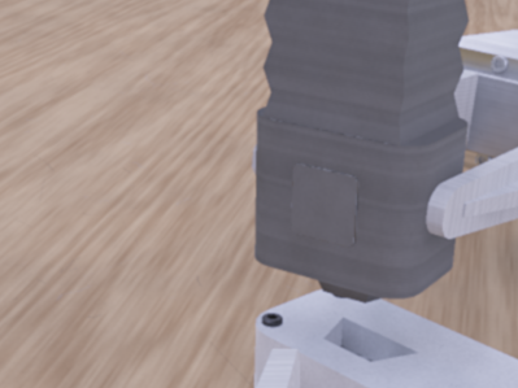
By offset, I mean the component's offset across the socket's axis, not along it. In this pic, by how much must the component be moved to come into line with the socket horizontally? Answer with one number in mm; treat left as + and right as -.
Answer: -3.4 mm

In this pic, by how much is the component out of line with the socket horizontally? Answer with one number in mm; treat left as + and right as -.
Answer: +3.4 mm

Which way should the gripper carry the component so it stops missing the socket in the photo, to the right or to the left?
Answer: It should carry it to the right.

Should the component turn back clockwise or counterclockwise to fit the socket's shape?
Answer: clockwise

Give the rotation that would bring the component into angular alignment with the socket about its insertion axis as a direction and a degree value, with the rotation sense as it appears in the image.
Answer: clockwise 13 deg
